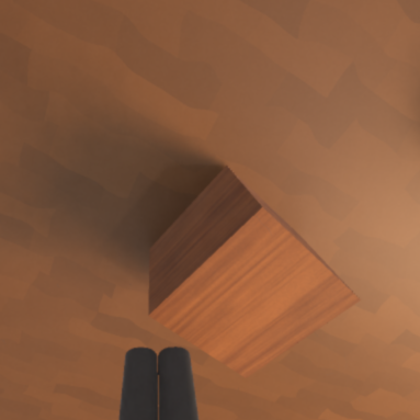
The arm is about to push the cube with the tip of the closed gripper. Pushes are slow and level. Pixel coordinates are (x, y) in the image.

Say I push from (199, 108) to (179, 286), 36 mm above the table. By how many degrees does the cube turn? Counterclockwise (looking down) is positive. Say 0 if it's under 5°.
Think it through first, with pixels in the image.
In the image, it goes mostly down.
The center of mass is at (236, 269). Projected to the push's height, it's at (240, 279).
The push's line passes left of the center of mass.
Pushing down, left of the center of mass, turns it counterclockwise.
Answer: 21
